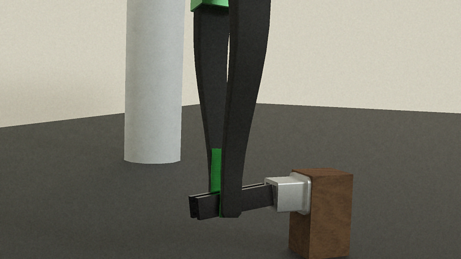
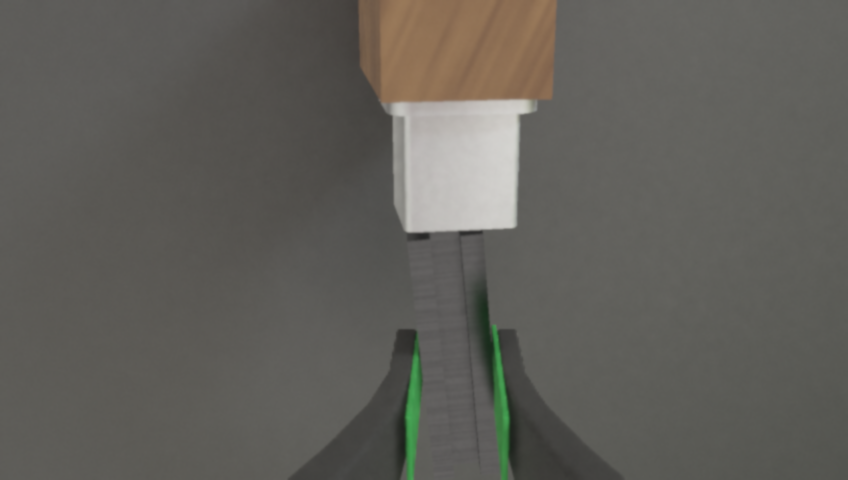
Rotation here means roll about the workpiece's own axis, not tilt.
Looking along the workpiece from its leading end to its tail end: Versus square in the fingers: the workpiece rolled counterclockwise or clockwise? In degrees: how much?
counterclockwise, 4°
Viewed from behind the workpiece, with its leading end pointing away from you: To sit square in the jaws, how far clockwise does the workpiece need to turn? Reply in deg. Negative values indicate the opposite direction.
-4
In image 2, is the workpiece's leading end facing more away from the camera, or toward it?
toward
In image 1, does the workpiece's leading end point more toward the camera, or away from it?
away
